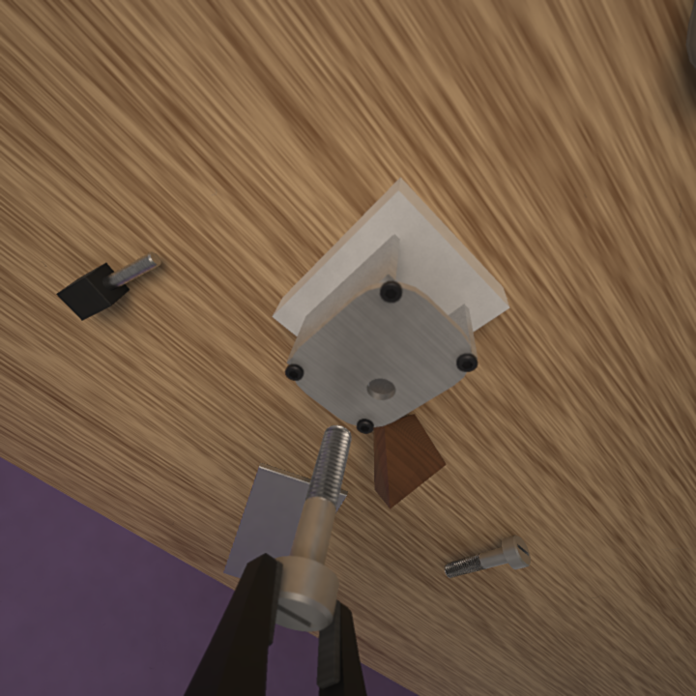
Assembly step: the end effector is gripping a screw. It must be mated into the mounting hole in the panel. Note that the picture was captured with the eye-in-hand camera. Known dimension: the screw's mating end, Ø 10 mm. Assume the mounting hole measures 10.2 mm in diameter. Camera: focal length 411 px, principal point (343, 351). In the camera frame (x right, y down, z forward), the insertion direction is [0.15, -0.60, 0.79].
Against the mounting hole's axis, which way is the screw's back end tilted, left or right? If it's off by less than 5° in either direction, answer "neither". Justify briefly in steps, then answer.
Tip at (338, 434)
50 mm back along its center line: (302, 577)
If it were straight, that would be at (307, 581)
The difference has a component of 5.1 px left
At about 3.88 px/mm, that's 5.1 / 3.88 = 1.3 mm
Its back end leans asin(1.3 / 50) = 1° that way, so its tip points right
Final answer: neither
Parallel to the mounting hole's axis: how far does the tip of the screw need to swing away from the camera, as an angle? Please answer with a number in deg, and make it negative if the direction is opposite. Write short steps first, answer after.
If it were straight, the screw would be seen about 49° from end-on
It's seen about 48° from end-on
Its back end leans 49 - 48 = 1° toward the camera, so its tip points away from the camera
Final answer: -1
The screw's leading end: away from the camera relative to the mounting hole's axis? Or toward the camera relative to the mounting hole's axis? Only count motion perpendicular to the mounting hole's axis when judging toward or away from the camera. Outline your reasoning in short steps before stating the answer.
Tip at (338, 434), mounting hole at (381, 389)
Gap along the axis ≈ 11.2 mm
Pushed straight in, it lands at (343, 411)
Its miss has a component of 28.4 px away from the camera
Scale that way ≈ 1.98 px/mm
Offset = 28.4 / 1.98 = 14.3 mm
Final answer: Away
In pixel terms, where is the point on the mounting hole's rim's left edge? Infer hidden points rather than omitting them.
(366, 387)
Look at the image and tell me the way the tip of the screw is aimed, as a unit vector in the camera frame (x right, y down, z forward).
[0.17, -0.58, 0.80]
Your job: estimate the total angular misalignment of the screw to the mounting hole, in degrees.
2
